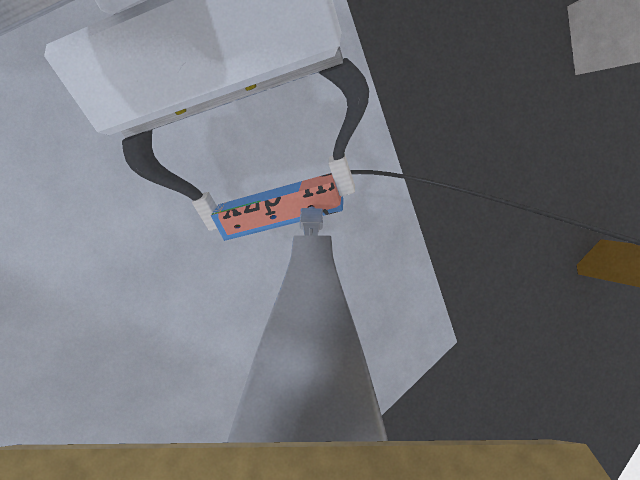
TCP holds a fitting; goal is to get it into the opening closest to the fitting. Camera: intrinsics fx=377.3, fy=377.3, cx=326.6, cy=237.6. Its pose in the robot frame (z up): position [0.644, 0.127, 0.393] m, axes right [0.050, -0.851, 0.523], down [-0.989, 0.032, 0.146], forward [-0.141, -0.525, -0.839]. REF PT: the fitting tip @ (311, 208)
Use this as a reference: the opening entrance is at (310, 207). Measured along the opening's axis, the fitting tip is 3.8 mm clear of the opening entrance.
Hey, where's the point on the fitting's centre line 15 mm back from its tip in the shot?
(311, 219)
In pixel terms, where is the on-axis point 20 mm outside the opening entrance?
(305, 226)
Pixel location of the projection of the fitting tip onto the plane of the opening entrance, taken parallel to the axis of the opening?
(312, 205)
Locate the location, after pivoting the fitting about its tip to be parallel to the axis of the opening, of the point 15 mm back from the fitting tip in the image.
(308, 222)
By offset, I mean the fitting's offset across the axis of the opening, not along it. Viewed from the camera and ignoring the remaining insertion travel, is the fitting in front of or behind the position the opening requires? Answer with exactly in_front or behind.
in_front
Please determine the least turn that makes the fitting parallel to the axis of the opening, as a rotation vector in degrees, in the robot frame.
[-5, -6, 2]
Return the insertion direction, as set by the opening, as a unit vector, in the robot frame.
[0.40, -0.53, -0.75]
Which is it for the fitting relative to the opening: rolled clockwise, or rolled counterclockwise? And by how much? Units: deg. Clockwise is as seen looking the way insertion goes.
Can't tell exactly from this view: probably between 51.0° clockwise and 14.0° clockwise. I'd look again from closer, or from another side.
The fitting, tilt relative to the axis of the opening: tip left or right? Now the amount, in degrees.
4.3° left
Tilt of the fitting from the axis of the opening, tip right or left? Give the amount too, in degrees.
4.3° left
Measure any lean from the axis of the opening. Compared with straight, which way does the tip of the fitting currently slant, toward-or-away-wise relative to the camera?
Away from the camera
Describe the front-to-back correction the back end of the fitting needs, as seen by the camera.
Leaning away from the camera
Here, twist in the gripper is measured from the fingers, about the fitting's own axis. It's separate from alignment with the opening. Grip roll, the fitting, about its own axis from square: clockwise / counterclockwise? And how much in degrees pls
Unclear from this view: somewhere between 29.0° clockwise and 8.0° counterclockwise. I'd look again from closer, or from another side.
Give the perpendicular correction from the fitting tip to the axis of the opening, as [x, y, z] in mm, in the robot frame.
[-1.2, 0.5, -1.0]
